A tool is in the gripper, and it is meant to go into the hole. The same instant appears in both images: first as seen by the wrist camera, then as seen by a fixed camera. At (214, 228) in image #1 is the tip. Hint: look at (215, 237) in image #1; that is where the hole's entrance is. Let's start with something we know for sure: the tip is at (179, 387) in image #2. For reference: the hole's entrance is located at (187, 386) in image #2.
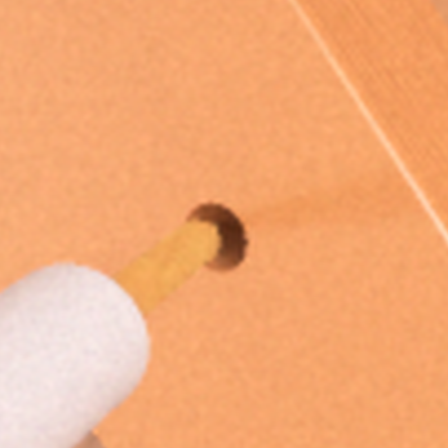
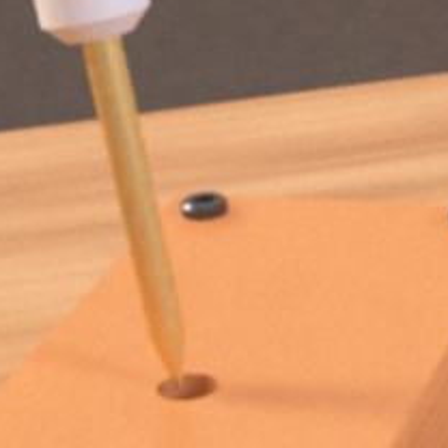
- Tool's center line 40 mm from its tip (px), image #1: (61, 349)
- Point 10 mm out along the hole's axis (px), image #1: (160, 262)
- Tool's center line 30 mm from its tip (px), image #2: (111, 87)
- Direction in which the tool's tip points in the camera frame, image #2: [0.21, 0.97, 0.11]
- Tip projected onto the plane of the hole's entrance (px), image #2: (179, 389)
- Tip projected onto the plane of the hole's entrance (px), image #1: (216, 227)
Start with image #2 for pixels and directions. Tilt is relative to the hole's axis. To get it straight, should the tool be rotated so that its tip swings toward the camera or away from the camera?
Away from the camera
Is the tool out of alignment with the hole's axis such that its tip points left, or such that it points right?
Right
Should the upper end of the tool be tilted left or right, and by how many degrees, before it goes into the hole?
Right, 6.8 degrees
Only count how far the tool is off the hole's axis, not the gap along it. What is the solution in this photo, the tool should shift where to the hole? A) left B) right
B
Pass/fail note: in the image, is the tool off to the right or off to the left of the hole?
Off to the left
